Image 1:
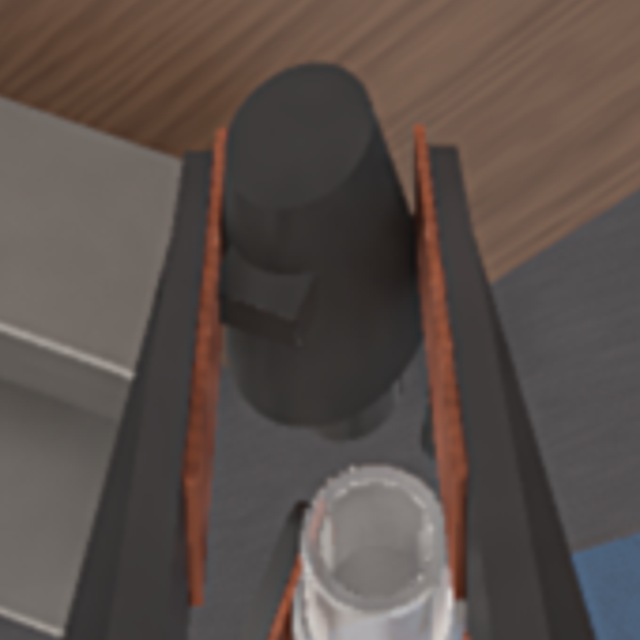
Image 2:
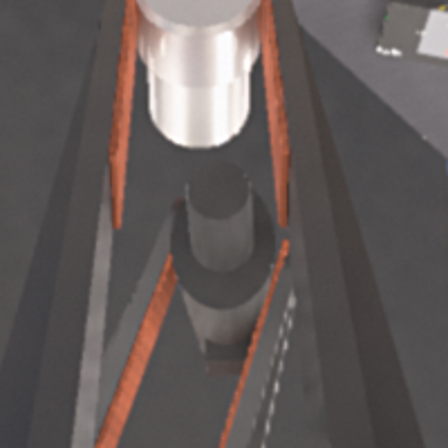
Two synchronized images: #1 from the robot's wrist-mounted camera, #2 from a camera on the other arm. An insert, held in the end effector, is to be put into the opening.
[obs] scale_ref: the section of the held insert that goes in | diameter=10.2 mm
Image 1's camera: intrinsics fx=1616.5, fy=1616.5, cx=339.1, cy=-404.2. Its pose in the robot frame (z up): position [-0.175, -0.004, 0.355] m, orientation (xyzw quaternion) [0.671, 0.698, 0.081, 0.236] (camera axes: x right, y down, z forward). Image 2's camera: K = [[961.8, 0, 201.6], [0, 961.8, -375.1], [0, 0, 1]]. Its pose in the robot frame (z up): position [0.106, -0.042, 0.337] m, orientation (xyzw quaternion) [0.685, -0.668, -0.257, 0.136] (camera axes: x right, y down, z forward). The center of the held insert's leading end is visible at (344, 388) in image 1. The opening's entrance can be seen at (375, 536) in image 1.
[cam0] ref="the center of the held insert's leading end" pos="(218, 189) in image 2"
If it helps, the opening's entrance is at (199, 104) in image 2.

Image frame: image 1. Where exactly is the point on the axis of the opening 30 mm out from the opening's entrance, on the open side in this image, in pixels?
(366, 352)
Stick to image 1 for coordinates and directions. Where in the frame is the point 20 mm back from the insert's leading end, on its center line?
(319, 249)
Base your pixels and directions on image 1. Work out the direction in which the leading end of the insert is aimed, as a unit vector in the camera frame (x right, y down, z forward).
[0.10, 0.84, 0.54]
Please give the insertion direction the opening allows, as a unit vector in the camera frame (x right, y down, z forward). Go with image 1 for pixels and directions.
[0.04, 0.84, 0.54]
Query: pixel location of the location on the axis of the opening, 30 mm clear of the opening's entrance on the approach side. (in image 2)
(199, 234)
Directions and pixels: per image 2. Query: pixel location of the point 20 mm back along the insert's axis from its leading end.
(225, 271)
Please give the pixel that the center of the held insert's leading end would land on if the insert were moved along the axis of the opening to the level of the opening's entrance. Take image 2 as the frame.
(219, 96)
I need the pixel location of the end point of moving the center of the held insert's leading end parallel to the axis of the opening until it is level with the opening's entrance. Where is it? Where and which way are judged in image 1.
(352, 512)
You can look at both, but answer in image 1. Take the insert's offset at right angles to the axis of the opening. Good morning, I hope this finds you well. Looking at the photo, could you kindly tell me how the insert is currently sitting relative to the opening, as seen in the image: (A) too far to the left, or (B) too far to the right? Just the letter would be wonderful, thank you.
A
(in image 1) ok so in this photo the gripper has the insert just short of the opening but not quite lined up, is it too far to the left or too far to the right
too far to the left
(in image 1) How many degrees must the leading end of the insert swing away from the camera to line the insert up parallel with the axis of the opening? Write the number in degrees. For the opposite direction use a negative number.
0
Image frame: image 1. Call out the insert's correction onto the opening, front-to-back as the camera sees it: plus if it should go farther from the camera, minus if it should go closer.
-2.4 mm
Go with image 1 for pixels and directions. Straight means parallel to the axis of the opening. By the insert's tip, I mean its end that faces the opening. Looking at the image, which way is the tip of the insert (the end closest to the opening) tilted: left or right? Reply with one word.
right
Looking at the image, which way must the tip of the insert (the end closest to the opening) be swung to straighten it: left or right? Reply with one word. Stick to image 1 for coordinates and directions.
left
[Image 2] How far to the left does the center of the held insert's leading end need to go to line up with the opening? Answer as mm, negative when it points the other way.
2.9
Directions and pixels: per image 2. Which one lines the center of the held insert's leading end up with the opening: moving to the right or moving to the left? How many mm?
2.9 mm left
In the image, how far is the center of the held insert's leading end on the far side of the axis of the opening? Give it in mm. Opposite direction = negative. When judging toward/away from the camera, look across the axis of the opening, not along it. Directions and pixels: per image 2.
1.3
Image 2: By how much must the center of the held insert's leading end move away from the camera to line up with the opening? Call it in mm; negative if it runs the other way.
-1.3
